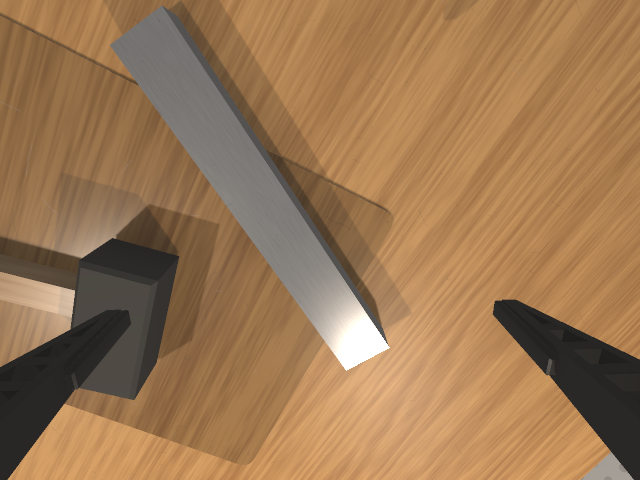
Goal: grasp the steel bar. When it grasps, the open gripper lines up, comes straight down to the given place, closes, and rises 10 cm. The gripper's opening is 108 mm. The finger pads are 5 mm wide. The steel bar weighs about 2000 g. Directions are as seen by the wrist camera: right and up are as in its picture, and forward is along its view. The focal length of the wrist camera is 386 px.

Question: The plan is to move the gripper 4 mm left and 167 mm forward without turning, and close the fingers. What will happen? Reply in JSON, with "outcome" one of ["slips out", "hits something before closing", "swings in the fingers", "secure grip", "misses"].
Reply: {"outcome": "swings in the fingers"}

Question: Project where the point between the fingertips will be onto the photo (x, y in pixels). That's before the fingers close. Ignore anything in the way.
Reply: [311, 269]

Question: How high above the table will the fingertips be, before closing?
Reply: 11 mm
